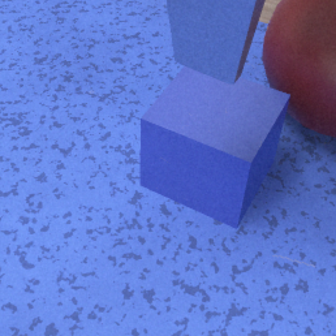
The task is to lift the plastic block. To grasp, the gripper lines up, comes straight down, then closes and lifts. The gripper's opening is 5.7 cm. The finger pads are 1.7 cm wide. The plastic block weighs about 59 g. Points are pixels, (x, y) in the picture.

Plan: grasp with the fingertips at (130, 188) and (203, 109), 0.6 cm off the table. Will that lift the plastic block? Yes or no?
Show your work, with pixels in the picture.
Way in: clear.
The fingers overlap it by 3.2 cm from their tips.
Width at the pads: 4.1 cm
Once gripped, the pads press on it head-on.
Weight: about 59 g
Center of mass: (212, 141), 1.9 cm horizontally from the middle of where it's gripped
The pads can hold that.
Answer: Yes
